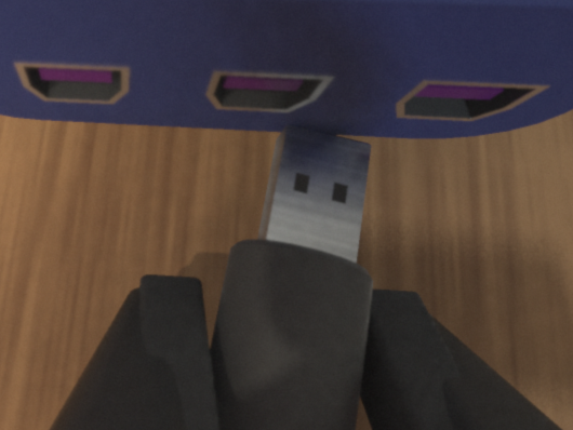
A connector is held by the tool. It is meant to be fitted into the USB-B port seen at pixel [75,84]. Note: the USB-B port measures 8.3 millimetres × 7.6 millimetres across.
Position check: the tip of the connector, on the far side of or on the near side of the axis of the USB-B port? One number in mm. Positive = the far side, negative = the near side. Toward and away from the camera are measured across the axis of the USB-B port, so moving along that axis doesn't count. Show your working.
Tip at (317,144), USB-B port at (75,84)
Gap along the axis ≈ 1.1 mm
Pushed straight in, it lands at (317,134)
Its miss has a component of 47.6 px to the far side
Scale that way ≈ 3.5 px/mm
Offset = 47.6 / 3.5 = 13.6 mm
Answer: 13.6

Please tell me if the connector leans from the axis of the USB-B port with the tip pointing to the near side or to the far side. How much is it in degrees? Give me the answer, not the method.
far side, 4°

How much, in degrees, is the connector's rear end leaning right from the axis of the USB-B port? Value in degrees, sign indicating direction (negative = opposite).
-12

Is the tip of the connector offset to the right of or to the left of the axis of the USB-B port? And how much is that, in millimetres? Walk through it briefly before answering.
Tip at (317,144), USB-B port at (75,84)
Gap along the axis ≈ 1.1 mm
Pushed straight in, it lands at (317,134)
Its miss has a component of 241.2 px right
Scale that way ≈ 10.63 px/mm
Offset = 241.2 / 10.63 = 22.7 mm
Answer: right, 22.7 mm

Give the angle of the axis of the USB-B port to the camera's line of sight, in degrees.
68°

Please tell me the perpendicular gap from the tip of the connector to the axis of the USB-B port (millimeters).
26.5 mm
